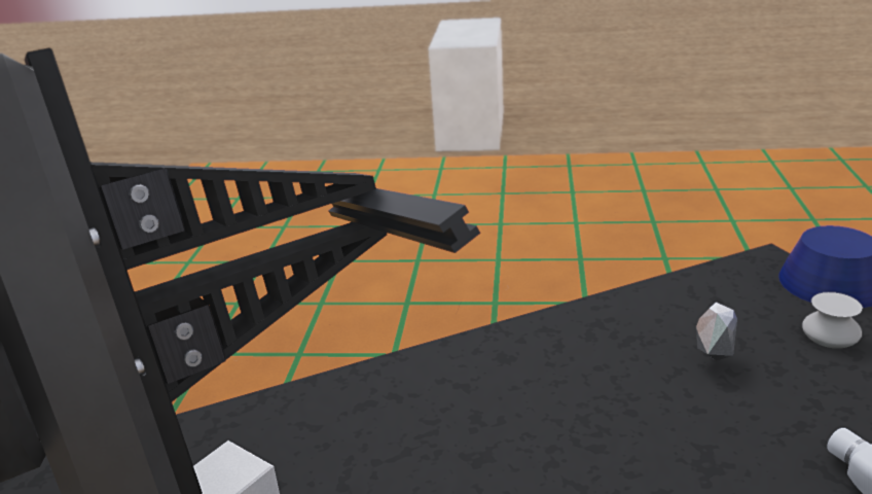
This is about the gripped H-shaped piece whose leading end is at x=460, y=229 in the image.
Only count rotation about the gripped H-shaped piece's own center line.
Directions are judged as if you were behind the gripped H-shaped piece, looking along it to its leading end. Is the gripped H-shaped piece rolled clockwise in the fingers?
yes
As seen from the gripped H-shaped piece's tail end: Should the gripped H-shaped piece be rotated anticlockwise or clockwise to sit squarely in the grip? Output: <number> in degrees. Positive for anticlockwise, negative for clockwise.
18
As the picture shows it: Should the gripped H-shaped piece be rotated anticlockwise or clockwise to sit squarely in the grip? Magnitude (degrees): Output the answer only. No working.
clockwise, 18°
